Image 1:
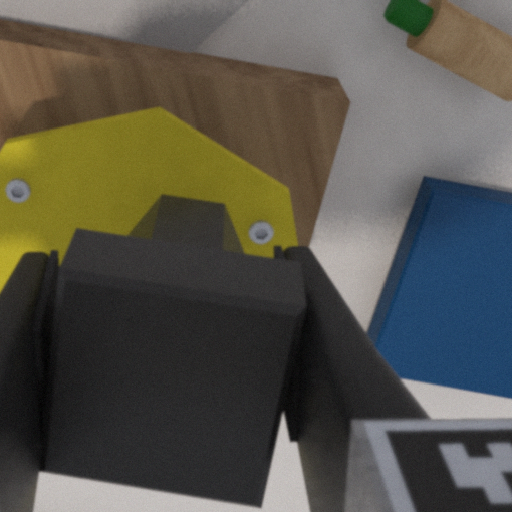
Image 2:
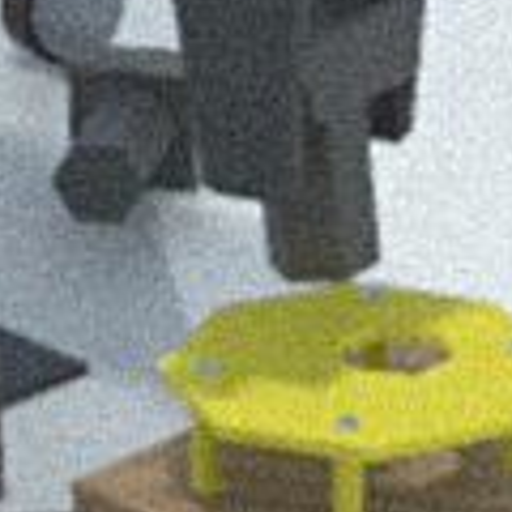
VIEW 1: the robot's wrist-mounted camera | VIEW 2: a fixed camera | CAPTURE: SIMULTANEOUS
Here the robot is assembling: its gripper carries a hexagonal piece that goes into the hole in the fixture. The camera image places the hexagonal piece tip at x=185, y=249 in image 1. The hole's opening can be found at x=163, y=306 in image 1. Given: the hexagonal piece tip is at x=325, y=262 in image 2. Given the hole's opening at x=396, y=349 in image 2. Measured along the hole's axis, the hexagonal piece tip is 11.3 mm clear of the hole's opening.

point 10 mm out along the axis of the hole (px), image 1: x=162, y=333
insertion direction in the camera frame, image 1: [0.04, -0.47, 0.88]
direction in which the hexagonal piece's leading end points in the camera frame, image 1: [0.11, -0.41, 0.91]
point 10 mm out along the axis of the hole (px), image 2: x=396, y=296
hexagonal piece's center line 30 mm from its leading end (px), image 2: x=307, y=105
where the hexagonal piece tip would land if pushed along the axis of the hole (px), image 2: x=325, y=321
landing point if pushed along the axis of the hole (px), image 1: x=184, y=221
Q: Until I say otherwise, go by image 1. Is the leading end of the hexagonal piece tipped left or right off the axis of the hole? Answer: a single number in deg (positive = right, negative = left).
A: +4
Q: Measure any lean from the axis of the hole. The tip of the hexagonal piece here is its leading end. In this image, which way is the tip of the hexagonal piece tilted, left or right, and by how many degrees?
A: Right, 4 degrees
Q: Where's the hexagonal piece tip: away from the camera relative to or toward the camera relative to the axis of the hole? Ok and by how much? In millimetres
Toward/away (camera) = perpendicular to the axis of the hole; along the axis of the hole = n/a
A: toward, 17 mm
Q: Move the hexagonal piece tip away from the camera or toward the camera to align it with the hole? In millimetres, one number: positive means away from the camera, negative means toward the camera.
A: +17
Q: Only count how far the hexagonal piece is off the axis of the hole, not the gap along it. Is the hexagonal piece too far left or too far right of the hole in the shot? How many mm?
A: Right, 4 mm
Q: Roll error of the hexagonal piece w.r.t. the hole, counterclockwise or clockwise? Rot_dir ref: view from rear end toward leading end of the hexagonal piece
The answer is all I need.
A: counterclockwise
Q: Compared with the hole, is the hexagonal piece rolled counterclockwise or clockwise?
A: counterclockwise
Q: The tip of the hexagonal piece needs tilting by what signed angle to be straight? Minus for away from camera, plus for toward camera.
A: +4°
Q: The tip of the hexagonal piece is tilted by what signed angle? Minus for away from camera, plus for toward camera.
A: -4°
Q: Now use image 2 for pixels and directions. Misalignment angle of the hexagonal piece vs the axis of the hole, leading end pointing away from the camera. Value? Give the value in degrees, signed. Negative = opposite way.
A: +1
